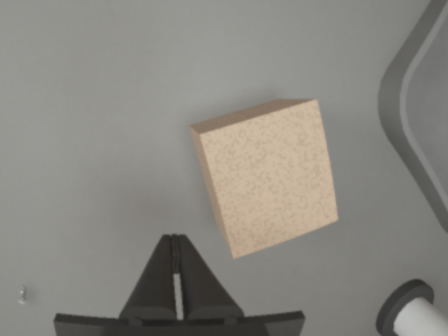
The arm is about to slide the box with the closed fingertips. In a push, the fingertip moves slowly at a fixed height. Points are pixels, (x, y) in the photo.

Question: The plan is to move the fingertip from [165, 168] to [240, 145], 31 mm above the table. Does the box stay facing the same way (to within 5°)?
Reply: No.
